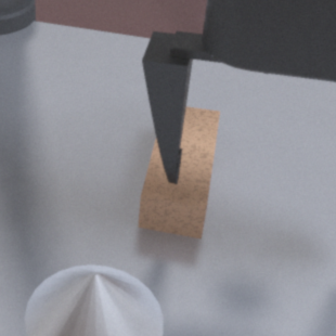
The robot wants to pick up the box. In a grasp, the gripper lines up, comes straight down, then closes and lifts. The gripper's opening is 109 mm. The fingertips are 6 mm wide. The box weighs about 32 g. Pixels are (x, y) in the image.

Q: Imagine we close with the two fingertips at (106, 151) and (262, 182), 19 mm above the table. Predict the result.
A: It's held firmly, and lifts cleanly.
